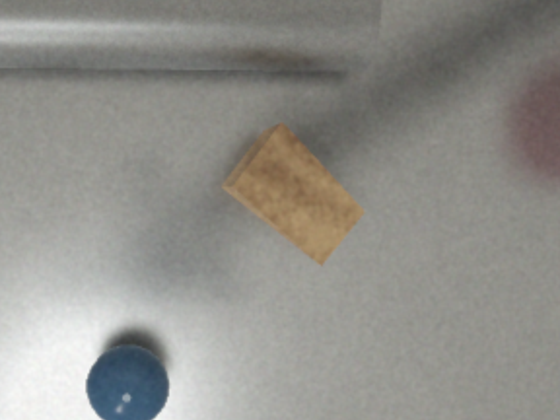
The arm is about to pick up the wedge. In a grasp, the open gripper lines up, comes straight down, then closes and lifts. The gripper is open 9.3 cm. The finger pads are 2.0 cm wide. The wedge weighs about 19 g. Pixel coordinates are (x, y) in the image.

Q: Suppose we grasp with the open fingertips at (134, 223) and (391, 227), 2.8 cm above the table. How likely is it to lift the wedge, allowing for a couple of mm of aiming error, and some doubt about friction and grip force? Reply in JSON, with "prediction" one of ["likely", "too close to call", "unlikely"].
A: {"prediction": "unlikely"}
